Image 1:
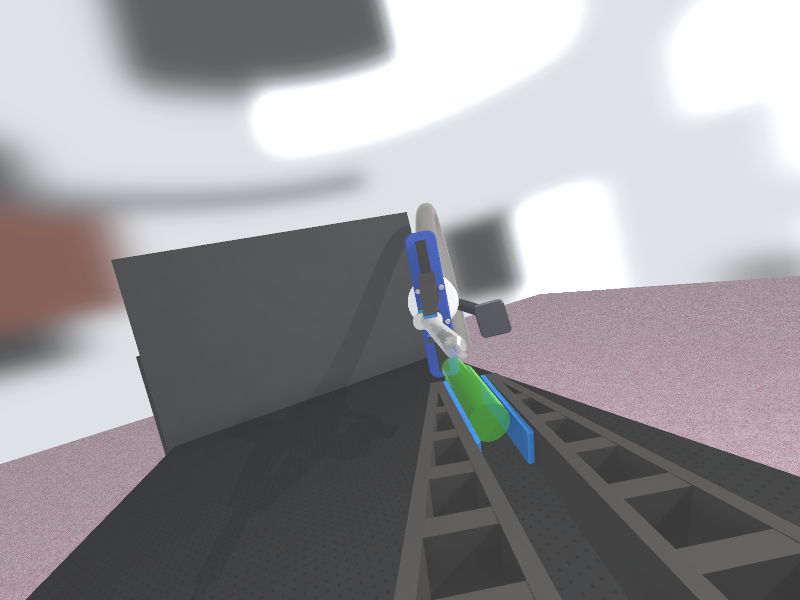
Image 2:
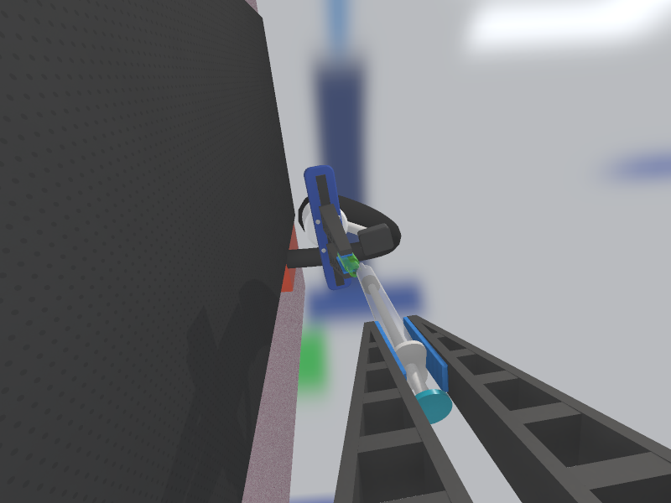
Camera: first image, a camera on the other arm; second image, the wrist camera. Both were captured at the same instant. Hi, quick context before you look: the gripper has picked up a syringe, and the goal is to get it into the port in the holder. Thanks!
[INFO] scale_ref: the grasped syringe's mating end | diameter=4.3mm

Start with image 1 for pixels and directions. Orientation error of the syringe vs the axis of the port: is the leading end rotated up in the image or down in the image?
up

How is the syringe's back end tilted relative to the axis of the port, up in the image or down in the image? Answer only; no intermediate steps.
down

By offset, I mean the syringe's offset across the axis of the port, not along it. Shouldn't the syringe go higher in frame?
No
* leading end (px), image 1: x=463, y=354
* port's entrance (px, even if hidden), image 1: x=452, y=367
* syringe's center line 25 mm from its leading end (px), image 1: x=448, y=340
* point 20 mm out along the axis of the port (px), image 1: x=441, y=350
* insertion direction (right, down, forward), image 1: [0.09, 0.17, -0.98]
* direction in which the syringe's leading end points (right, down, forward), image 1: [0.07, 0.09, -0.99]
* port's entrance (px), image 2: x=355, y=271
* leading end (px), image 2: x=361, y=264
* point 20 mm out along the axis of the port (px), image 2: x=363, y=284
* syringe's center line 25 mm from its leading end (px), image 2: x=369, y=281
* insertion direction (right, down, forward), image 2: [-0.18, -0.34, 0.92]
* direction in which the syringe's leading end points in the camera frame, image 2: [-0.10, -0.36, 0.93]
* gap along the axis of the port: 2 mm
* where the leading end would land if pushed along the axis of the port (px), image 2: x=360, y=263
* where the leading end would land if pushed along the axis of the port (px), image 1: x=464, y=356
